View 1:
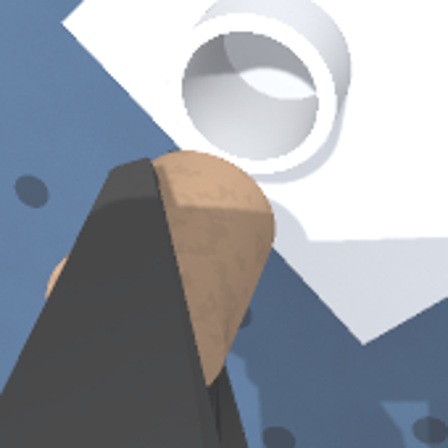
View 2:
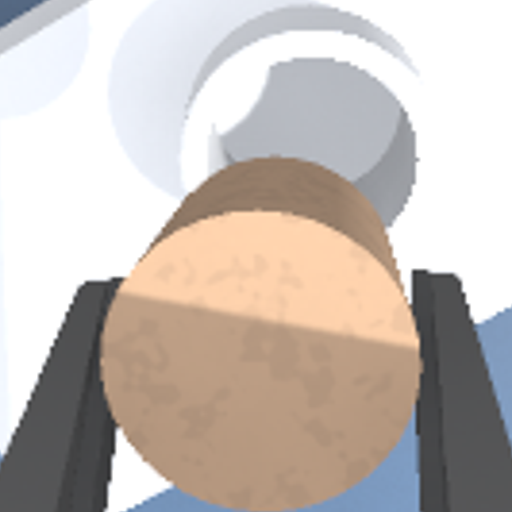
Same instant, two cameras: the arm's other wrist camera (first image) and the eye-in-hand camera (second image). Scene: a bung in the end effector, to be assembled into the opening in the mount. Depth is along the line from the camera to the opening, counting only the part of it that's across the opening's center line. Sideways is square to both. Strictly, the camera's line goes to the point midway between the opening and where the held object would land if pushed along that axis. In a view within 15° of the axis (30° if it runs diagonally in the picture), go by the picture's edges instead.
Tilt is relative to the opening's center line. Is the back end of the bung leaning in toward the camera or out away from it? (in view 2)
toward
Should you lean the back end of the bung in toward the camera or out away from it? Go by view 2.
away
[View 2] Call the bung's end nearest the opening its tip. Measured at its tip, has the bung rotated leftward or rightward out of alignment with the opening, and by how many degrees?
Rightward, 3°
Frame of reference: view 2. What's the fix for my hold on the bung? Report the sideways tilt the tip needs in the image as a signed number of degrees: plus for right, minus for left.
-3°
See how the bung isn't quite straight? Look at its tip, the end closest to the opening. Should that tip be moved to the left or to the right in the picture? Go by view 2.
Left
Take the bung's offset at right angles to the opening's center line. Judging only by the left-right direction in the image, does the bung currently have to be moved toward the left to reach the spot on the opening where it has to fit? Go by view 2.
No
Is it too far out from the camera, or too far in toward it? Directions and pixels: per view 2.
Too far out from the camera, 0.8 mm.
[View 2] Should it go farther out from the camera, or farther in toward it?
Farther in toward the camera, 0.8 mm.
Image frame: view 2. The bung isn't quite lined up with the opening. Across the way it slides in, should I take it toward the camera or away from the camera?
toward
